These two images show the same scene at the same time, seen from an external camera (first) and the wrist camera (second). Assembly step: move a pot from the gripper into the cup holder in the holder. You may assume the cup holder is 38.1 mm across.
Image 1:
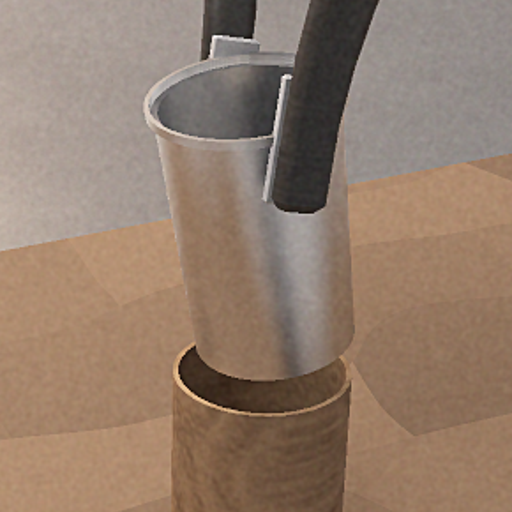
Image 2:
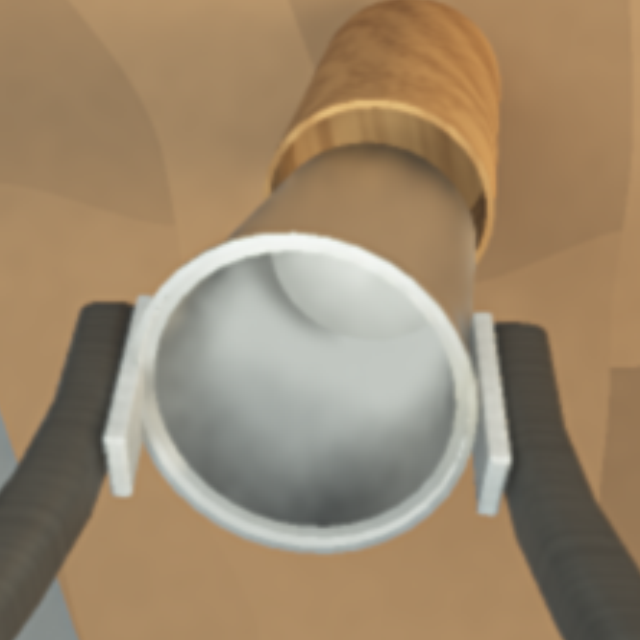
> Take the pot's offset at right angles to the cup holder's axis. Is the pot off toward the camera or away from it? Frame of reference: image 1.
away
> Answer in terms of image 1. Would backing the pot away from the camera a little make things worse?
Yes
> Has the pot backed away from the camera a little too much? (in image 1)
Yes
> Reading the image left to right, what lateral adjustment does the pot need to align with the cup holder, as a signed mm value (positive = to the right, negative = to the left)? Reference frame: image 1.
-2 mm
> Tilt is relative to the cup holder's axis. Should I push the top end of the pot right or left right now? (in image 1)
Right
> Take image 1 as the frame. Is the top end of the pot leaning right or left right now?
Left
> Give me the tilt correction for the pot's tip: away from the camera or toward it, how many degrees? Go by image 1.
Toward the camera, 5°
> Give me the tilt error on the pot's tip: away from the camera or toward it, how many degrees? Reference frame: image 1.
Away from the camera, 5°
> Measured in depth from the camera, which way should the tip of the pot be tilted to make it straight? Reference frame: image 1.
Toward the camera
